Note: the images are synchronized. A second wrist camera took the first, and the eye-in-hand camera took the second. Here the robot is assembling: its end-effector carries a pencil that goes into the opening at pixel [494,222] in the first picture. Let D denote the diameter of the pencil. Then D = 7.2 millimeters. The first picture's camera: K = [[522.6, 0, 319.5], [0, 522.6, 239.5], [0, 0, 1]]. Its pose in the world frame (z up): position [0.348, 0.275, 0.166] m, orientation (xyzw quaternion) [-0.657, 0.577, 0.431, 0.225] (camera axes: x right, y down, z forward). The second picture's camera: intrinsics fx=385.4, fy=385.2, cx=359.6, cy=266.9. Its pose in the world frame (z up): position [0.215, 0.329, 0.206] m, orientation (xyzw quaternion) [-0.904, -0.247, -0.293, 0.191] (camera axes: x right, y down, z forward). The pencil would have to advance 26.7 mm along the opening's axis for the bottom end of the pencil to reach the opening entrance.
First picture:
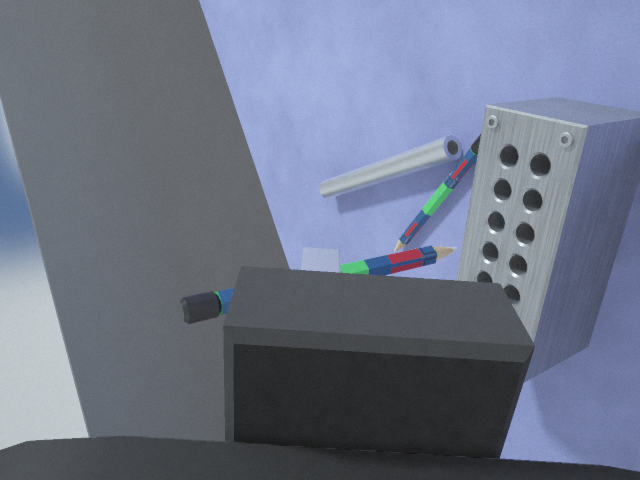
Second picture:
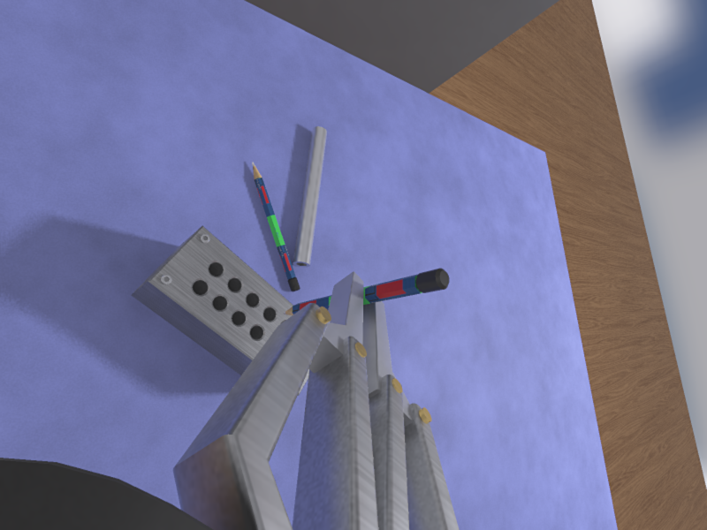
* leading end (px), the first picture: [457, 248]
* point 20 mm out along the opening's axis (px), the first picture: [459, 232]
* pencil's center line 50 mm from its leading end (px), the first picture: [341, 275]
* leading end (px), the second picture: [283, 313]
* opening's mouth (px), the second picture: [270, 314]
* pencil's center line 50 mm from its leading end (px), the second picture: [346, 299]
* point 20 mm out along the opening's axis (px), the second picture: [287, 309]
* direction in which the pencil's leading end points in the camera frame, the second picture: [-0.66, 0.20, 0.72]
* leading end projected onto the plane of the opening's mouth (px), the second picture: [261, 318]
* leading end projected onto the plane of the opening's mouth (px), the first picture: [505, 234]
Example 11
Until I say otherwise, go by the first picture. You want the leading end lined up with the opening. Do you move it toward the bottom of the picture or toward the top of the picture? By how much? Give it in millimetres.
up, 5.4 mm
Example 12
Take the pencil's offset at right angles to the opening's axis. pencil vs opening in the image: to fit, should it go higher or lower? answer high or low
high
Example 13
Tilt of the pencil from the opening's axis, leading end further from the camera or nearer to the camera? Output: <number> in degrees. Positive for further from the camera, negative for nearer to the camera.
-0.5
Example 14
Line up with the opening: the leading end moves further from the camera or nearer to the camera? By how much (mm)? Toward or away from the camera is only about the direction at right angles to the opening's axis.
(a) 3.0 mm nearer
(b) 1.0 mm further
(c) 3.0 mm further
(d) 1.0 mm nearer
c
